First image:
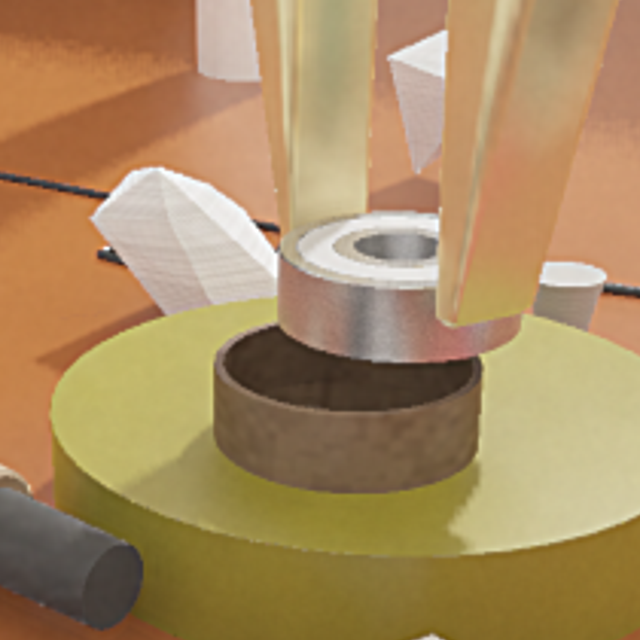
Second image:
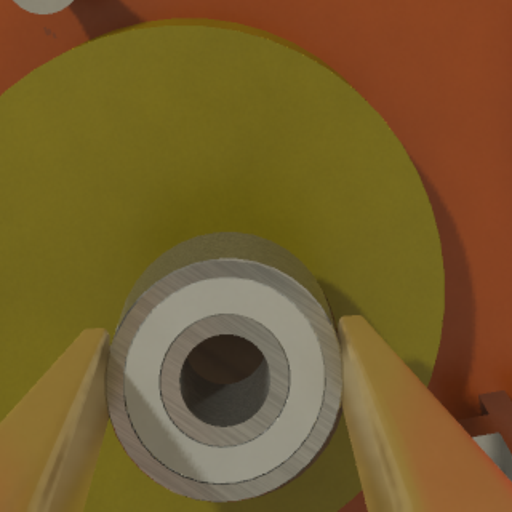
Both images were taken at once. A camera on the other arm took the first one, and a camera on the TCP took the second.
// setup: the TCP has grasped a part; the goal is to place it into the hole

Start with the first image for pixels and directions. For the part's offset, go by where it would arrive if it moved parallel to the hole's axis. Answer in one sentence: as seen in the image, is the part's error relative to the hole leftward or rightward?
Its error is rightward.
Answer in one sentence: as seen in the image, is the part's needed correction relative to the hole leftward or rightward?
Its needed correction is leftward.
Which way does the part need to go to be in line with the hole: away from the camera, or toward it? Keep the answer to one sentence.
It needs to go toward the camera.
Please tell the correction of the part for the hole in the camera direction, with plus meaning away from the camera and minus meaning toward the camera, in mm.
-7.1 mm
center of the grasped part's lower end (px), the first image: (397, 317)
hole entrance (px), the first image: (346, 361)
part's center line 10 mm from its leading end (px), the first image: (399, 263)
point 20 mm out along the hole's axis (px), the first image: (349, 252)
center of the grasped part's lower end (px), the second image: (226, 342)
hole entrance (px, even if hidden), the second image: (232, 382)
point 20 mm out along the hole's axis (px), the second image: (232, 448)
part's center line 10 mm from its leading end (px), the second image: (225, 370)
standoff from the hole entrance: 0.0059 m
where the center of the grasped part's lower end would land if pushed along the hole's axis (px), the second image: (226, 326)
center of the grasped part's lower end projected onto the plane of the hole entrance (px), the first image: (395, 348)
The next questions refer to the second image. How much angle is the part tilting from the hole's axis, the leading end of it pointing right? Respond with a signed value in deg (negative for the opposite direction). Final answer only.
0
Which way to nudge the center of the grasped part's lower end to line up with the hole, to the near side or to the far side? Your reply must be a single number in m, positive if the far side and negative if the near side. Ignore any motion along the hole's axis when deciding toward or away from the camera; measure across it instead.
0.0108
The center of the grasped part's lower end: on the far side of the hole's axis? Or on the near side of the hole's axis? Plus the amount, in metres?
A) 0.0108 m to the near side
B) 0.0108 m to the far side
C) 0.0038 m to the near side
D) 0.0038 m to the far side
A
